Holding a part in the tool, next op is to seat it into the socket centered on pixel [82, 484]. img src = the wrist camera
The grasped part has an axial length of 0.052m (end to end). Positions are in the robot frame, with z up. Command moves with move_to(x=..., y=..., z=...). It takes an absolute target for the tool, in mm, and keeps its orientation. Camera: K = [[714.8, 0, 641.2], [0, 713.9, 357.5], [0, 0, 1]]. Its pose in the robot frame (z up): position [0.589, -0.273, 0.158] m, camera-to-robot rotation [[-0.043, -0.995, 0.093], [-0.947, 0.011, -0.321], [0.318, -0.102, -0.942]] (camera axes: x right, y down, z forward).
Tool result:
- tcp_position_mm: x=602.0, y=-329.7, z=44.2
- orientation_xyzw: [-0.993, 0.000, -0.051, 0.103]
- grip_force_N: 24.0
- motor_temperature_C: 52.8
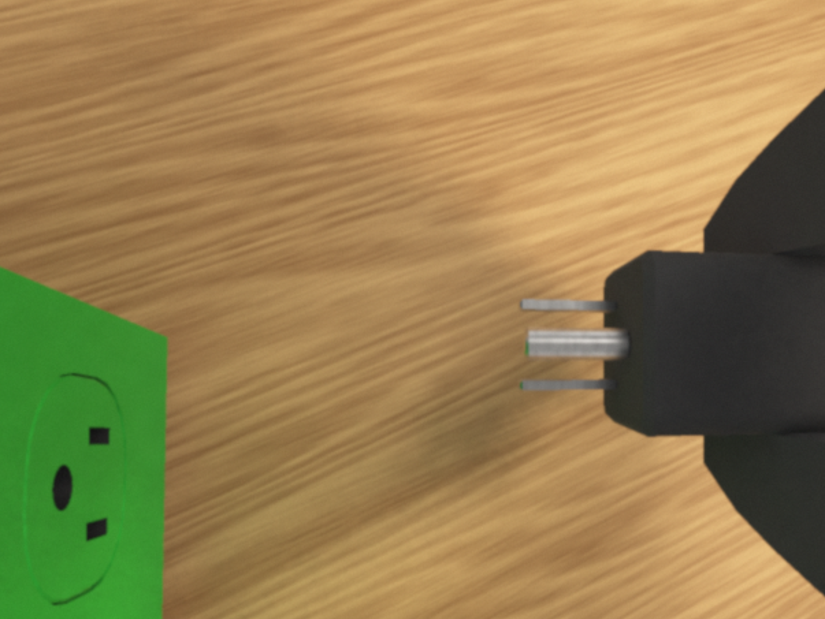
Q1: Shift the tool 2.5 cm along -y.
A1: move_to(x=602.0, y=-354.7, z=44.2)

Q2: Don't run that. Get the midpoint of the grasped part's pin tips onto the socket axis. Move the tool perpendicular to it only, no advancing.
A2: move_to(x=584.3, y=-329.7, z=39.9)
